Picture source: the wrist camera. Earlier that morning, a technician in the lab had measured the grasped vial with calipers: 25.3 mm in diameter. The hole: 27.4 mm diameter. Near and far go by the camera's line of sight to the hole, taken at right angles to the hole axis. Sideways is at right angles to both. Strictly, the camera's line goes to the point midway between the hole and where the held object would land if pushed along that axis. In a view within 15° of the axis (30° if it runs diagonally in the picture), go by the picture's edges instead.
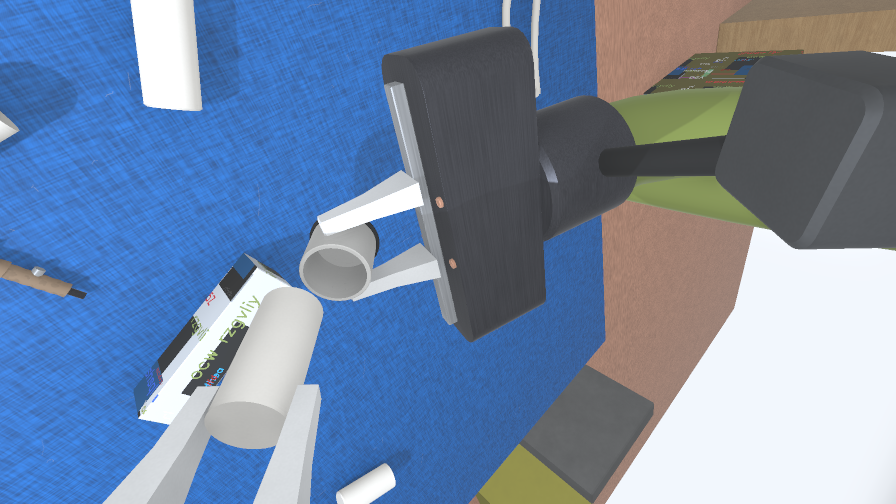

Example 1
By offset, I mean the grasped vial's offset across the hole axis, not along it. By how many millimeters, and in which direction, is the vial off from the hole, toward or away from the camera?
15.9 mm away from the camera
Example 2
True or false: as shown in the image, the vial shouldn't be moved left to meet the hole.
True
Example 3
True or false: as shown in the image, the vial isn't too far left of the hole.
False
